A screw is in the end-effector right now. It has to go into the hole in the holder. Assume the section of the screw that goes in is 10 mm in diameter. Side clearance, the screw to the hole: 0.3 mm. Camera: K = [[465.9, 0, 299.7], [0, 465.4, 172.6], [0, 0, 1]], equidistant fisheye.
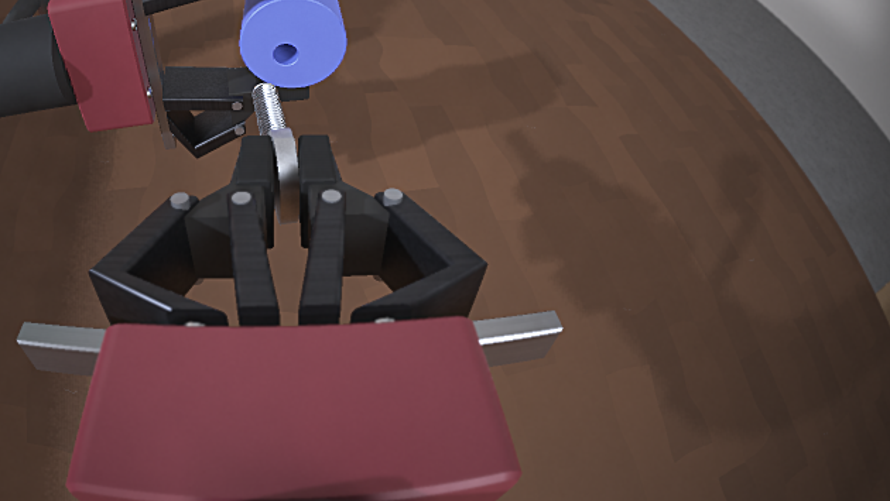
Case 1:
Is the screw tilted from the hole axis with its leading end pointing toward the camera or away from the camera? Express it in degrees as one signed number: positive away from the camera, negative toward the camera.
1
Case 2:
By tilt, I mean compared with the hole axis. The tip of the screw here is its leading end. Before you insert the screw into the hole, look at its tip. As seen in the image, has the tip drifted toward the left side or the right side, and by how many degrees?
The left side, 9 degrees
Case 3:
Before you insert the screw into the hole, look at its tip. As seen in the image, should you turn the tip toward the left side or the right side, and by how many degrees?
The right side, 9 degrees
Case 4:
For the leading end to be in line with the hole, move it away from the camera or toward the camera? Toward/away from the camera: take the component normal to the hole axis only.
toward
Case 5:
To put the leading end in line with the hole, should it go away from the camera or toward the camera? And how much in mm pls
toward, 2 mm
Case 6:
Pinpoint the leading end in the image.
(264, 92)
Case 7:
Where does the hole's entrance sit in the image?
(285, 55)
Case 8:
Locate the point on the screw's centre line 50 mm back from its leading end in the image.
(286, 187)
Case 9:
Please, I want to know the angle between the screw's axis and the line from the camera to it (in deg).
37°
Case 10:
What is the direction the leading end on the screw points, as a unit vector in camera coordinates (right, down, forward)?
[-0.19, -0.71, 0.68]
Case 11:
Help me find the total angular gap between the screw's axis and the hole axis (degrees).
9°
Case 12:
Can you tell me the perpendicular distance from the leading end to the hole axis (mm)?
9 mm
